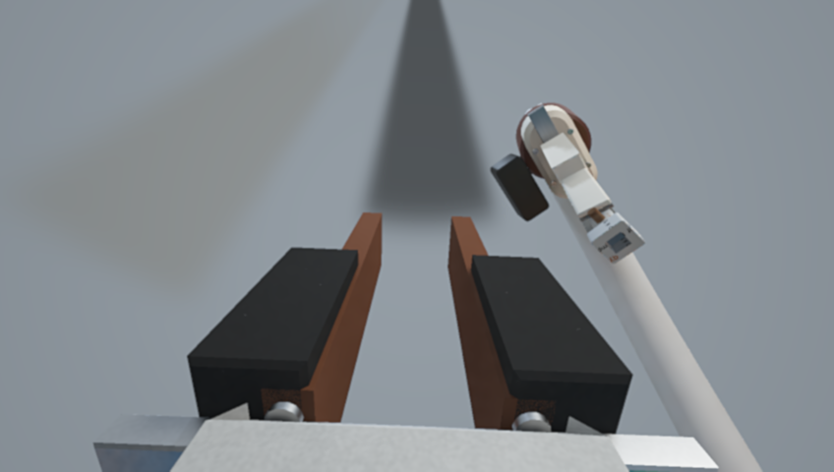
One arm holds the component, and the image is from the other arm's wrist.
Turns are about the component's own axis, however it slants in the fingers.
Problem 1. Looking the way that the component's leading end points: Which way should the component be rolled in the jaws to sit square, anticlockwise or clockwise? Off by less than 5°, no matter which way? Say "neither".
anticlockwise
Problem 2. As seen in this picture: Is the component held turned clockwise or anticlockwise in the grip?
anticlockwise
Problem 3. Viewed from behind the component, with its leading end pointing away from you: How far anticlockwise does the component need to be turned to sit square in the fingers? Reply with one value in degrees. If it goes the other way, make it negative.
14
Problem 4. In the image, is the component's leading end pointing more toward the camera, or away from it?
toward
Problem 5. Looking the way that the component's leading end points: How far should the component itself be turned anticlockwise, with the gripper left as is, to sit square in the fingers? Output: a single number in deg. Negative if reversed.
14
